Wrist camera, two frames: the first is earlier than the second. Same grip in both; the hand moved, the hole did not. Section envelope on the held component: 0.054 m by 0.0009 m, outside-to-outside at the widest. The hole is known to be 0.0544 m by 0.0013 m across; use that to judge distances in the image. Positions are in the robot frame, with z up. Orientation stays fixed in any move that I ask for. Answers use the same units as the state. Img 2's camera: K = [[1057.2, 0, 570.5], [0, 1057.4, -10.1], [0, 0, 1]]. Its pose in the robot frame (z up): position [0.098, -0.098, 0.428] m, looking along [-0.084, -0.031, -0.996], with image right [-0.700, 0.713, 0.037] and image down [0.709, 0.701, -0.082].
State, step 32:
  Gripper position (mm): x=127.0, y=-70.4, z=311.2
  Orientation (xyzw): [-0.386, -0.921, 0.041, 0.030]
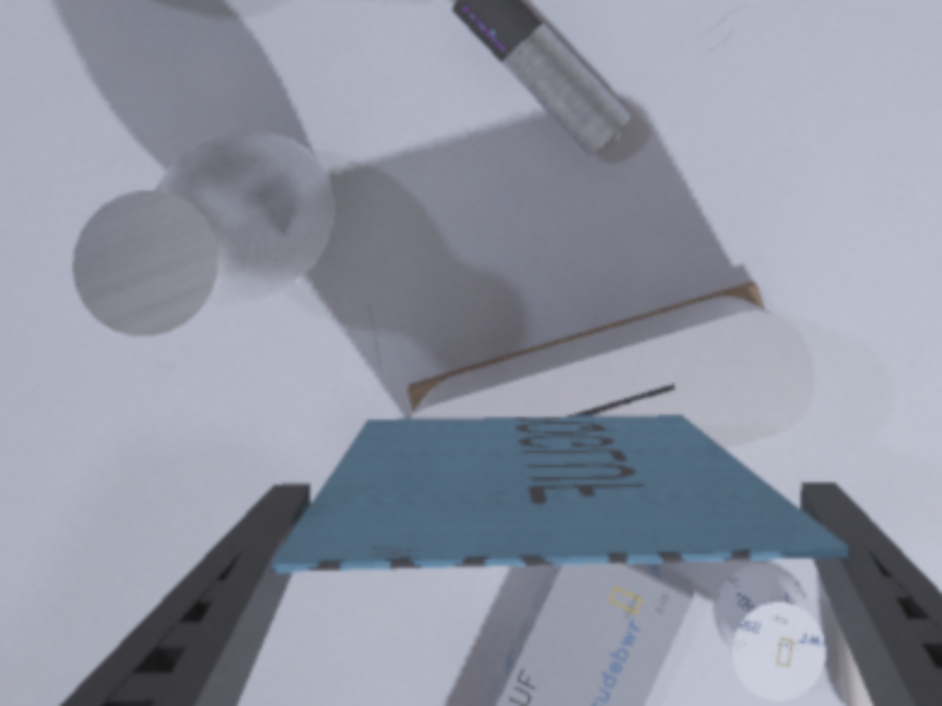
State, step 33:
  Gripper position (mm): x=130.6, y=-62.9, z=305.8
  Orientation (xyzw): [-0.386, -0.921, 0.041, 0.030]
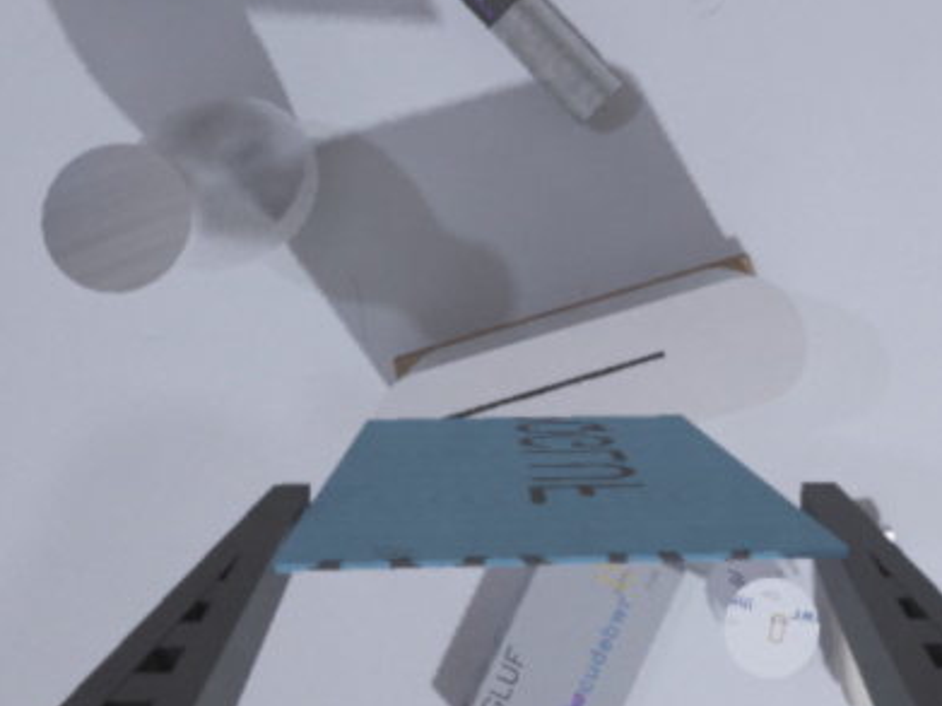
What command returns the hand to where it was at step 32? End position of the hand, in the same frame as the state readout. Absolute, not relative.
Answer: x=127.0, y=-70.4, z=311.2
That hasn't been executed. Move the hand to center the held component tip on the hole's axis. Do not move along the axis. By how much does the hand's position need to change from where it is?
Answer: x=0.1, y=0.2, z=0.0
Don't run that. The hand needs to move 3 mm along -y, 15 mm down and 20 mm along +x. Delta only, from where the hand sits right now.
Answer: x=20.0, y=-3.0, z=-15.0
